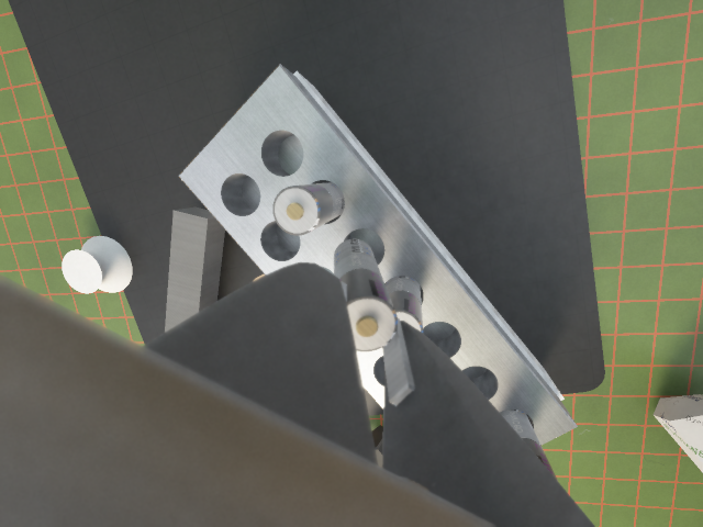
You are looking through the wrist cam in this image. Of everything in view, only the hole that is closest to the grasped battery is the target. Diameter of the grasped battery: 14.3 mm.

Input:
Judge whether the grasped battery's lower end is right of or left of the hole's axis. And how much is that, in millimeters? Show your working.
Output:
Tip at (353, 257), hole at (363, 250)
Gap along the axis ≈ 8.8 mm
Pushed straight in, it lands at (357, 252)
Its miss has a component of 6.1 px left
Scale that way ≈ 2.6 px/mm
Offset = 6.1 / 2.6 = 2.3 mm
So: 2.3 mm left

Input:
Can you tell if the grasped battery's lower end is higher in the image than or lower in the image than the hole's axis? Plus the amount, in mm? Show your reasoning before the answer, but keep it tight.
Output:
Tip at (353, 257), hole at (363, 250)
Gap along the axis ≈ 8.8 mm
Pushed straight in, it lands at (357, 252)
Its miss has a component of 2.9 px down in the image
Scale that way ≈ 2.56 px/mm
Offset = 2.9 / 2.56 = 1.1 mm
So: 1.1 mm lower

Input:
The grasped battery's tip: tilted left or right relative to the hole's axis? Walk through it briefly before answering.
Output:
Tip at (353, 257)
50 mm back along its center line: (366, 325)
If it were straight, that would be at (317, 308)
The difference has a component of 47.7 px right
At about 4.41 px/mm, that's 47.7 / 4.41 = 10.8 mm
Its back end leans asin(10.8 / 50) = 12° that way, so its tip points left
So: left

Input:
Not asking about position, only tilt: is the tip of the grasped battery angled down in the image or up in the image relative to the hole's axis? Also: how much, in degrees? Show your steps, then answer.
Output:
Tip at (353, 257)
50 mm back along its center line: (366, 325)
If it were straight, that would be at (317, 308)
The difference has a component of 15.6 px down in the image
At about 4.18 px/mm, that's 15.6 / 4.18 = 3.7 mm
Its back end leans asin(3.7 / 50) = 4° that way, so its tip points up in the image
So: 4 degrees up

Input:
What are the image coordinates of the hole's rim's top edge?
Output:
(363, 228)

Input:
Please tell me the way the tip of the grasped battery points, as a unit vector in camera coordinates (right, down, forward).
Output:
[-0.05, -0.32, 0.95]
